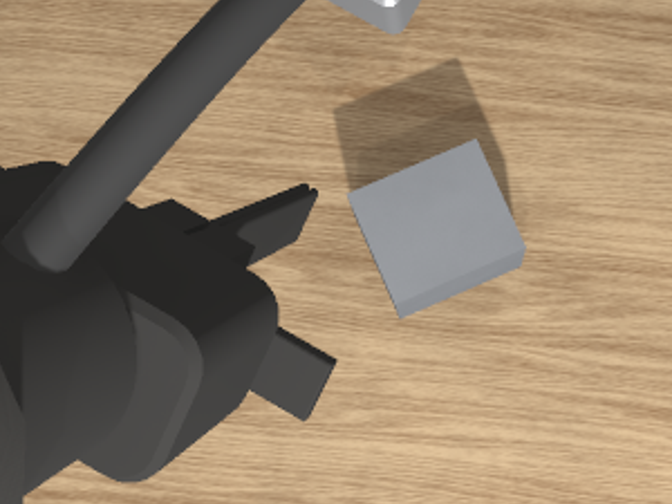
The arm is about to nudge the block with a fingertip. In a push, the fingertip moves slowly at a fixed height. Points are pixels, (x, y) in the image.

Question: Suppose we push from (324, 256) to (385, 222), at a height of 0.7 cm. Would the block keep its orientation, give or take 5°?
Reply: No
